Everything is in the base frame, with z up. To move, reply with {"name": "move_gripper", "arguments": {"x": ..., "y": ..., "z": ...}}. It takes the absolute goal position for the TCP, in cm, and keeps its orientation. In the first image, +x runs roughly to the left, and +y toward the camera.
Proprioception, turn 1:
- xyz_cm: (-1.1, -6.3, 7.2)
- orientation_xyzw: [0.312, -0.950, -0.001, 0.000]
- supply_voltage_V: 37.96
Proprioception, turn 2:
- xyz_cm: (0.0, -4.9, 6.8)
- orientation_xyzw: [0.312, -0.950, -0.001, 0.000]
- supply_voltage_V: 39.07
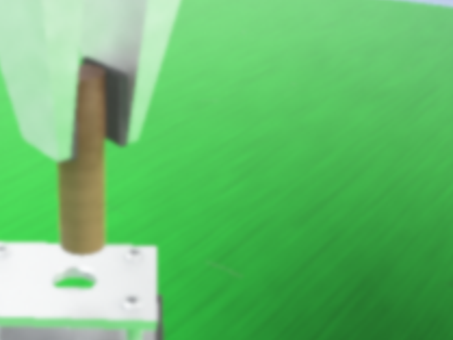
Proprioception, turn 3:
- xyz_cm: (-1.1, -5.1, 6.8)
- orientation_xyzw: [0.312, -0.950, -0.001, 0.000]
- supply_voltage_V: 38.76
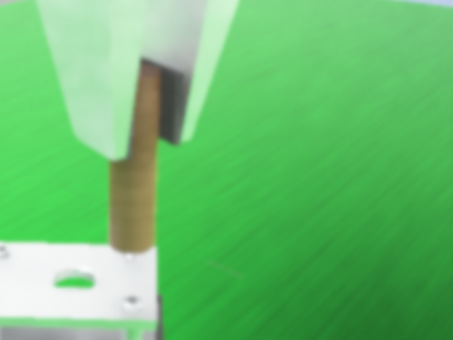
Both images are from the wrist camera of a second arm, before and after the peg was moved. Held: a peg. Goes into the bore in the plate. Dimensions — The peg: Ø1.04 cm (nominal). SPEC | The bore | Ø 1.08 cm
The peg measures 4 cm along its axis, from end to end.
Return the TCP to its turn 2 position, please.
{"name": "move_gripper", "arguments": {"x": 0.0, "y": -4.9, "z": 6.8}}
